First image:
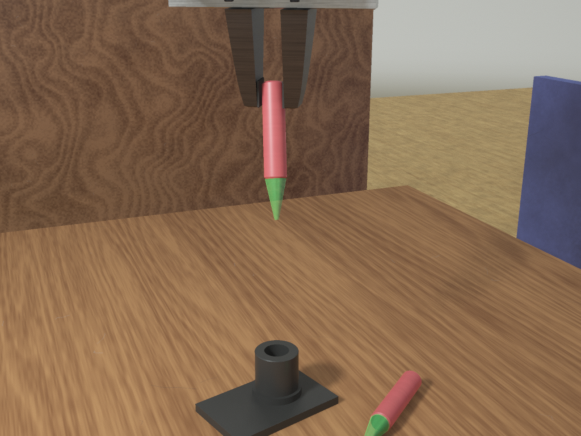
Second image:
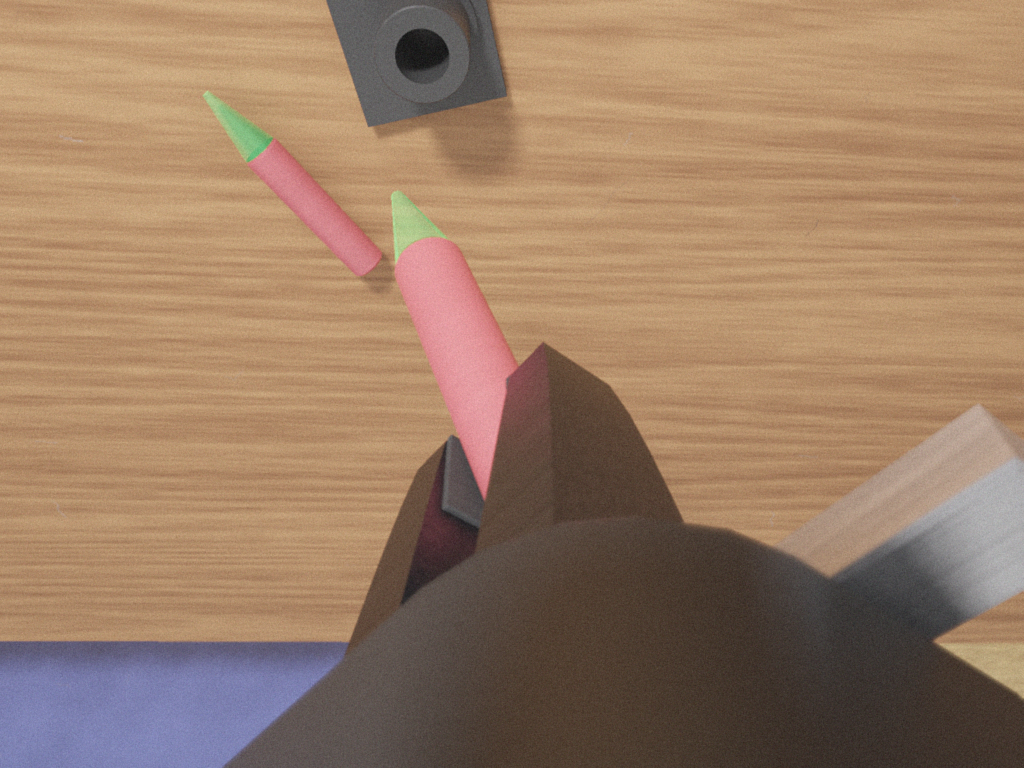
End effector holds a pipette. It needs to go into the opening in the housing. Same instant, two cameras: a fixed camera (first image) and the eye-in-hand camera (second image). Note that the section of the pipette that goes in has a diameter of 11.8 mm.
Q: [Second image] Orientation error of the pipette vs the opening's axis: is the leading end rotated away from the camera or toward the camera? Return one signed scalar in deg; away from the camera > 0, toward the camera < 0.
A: -3
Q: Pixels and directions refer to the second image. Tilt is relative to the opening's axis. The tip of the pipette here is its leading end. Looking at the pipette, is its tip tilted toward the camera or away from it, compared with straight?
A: toward
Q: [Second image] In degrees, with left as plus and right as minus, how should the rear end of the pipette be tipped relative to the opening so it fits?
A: +18°
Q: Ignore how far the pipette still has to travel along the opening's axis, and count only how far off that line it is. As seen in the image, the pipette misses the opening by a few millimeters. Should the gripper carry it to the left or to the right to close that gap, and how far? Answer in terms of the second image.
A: To the right, 1.4 mm
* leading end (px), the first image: (276, 219)
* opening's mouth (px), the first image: (276, 350)
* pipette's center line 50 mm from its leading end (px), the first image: (274, 129)
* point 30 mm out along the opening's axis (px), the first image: (276, 304)
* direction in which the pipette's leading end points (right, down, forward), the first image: [0.03, 1.00, 0.01]
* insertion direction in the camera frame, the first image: [0.00, 0.95, 0.32]
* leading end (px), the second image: (397, 195)
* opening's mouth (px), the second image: (422, 56)
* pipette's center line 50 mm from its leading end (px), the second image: (474, 365)
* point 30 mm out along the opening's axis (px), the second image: (417, 98)
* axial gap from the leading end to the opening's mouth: 82.1 mm
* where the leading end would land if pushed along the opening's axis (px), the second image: (417, 55)
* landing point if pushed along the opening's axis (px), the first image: (277, 351)
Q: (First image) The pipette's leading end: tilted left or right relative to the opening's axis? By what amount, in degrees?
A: right, 1 degree
